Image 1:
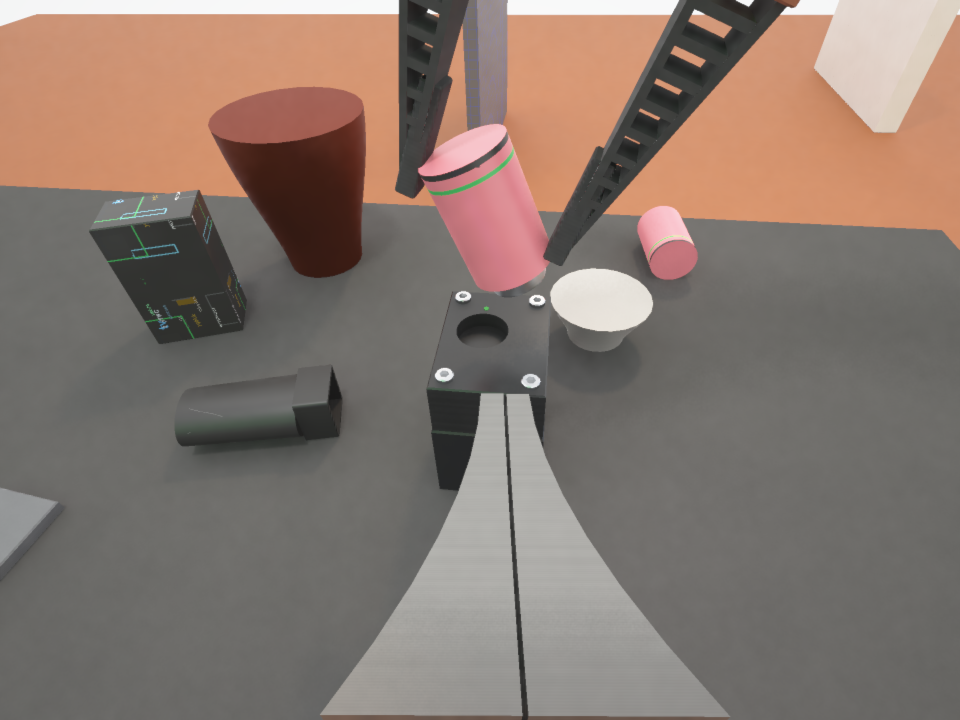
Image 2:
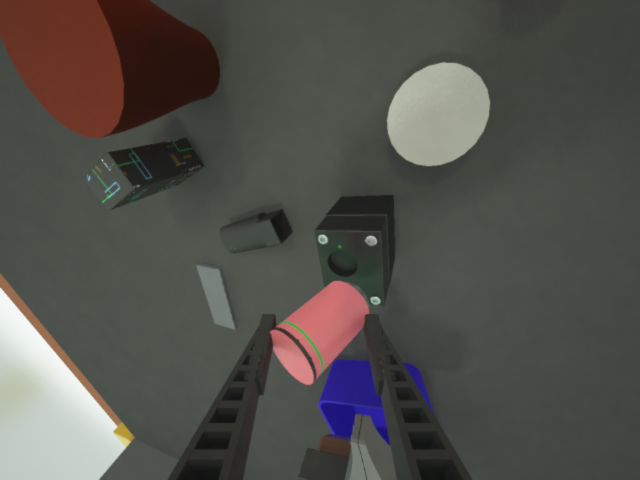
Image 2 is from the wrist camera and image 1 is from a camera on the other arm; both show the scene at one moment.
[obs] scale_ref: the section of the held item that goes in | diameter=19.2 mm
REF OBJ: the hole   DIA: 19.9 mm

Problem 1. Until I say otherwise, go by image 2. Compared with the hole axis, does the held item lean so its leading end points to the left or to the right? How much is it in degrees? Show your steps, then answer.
Leading end at (354, 297)
30 mm back along its center line: (317, 331)
If it were straight, that would be at (338, 340)
The difference has a component of 23.0 px to the left
At about 2.22 px/mm, that's 23.0 / 2.22 = 10.4 mm
Its back end leans asin(10.4 / 30) = 20° that way, so its leading end points to the right
So: right, 20°

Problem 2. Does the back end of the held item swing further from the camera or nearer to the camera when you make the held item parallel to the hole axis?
nearer

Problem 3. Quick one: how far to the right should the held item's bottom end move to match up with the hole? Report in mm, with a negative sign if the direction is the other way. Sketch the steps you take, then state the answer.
Leading end at (354, 297), hole at (342, 263)
Gap along the axis ≈ 26.7 mm
Pushed straight in, it lands at (364, 269)
Its miss has a component of 22.2 px to the right
Scale that way ≈ 1.6 px/mm
Offset = 22.2 / 1.6 = 13.9 mm
So: -13.9

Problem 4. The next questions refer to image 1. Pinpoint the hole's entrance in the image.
(482, 330)

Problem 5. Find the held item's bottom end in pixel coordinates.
(519, 279)

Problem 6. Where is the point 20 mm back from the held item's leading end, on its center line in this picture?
(497, 229)

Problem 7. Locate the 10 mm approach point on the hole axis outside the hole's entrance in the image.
(481, 309)

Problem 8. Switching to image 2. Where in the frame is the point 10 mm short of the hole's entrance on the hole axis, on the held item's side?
(337, 272)

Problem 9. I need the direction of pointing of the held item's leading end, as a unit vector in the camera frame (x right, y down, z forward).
[0.66, -0.41, 0.63]

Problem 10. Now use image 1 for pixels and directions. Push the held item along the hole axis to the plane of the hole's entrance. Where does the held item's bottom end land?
(518, 338)

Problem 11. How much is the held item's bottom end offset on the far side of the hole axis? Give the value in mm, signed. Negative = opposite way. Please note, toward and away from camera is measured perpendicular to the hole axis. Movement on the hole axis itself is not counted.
-4.7

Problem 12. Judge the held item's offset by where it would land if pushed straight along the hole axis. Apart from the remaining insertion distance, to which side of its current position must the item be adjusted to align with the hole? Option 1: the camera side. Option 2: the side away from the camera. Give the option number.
2
